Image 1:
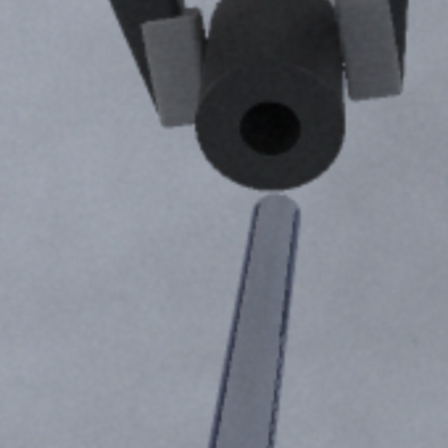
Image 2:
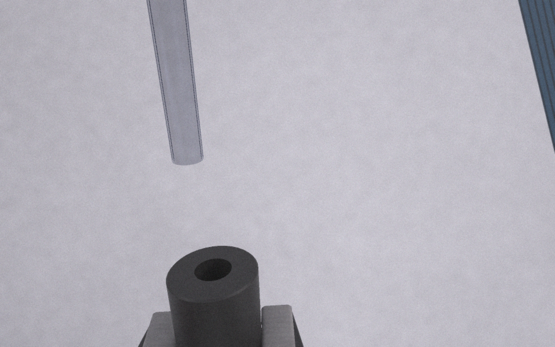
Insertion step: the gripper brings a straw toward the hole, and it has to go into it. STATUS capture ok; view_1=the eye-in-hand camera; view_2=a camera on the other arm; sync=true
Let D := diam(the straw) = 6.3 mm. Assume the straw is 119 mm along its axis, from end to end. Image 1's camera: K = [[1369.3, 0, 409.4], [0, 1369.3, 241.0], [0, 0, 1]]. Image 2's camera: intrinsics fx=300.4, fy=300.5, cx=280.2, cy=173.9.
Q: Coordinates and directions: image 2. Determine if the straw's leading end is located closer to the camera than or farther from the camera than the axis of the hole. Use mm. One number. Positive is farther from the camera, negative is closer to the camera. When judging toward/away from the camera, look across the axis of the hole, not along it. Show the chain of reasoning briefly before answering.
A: Image 2: tip at (188, 159), hole at (213, 269)
Image 1: tip at (276, 216), hole at (270, 128)
Let g be the gap along the axis, d the offset away from image 2's camera, and s the offset to the right in image 2
s ≈ -2.8 mm
In image 2 it looks 22.5 mm out along the axis: 0.82 g + 0.57 d + 0.01 s = 22.5
In image 1 it looks 1.4 mm across the axis (right is positive): 0.46 d - 0.89 s = 1.4
Solving: g = 29.1 mm, d = -2.4 mm
Final answer: -2.4

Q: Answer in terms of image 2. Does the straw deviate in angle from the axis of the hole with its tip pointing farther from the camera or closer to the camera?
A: farther

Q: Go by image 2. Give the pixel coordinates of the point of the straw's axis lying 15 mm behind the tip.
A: (178, 84)

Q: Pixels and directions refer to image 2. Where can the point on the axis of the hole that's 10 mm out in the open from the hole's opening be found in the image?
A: (209, 233)

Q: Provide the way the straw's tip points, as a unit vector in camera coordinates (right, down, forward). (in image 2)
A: [-0.01, 0.90, 0.43]

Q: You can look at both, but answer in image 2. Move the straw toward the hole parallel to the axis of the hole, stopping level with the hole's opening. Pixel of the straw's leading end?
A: (202, 276)

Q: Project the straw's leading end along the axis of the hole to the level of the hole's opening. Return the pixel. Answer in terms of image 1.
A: (281, 110)

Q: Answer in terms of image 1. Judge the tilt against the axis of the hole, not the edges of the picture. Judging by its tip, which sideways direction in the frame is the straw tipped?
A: Right

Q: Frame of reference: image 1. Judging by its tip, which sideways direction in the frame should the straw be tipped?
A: Left

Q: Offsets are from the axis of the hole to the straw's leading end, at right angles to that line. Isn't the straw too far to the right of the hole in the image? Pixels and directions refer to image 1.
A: Yes
